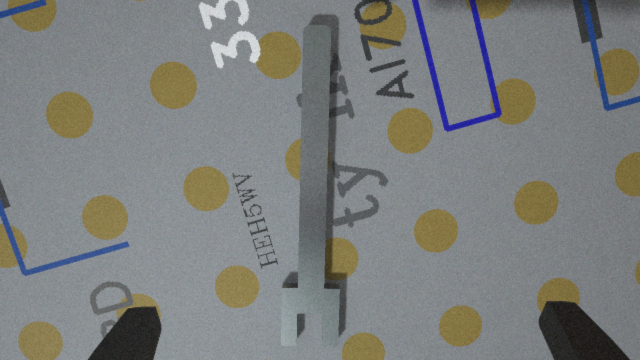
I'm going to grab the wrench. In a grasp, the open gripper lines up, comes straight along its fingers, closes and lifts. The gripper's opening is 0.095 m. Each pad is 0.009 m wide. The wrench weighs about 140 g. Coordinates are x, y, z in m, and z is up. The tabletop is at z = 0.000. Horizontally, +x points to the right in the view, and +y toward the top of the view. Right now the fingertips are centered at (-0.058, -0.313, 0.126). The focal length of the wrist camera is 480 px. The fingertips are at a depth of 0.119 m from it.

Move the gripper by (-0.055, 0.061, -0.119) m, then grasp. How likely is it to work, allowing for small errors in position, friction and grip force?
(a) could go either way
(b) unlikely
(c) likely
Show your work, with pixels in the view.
Open fingertips: (116, 92) and (316, 91)
Their height above the table: 0.007 m
Way in: a finger hits the wrench at (325, 100).
Answer: b

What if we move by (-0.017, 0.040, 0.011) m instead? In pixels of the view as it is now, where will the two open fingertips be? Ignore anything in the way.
(53, 154) and (498, 151)

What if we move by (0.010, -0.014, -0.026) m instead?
(220, 326) and (531, 321)

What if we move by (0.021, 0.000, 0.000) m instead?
(243, 315) and (624, 310)
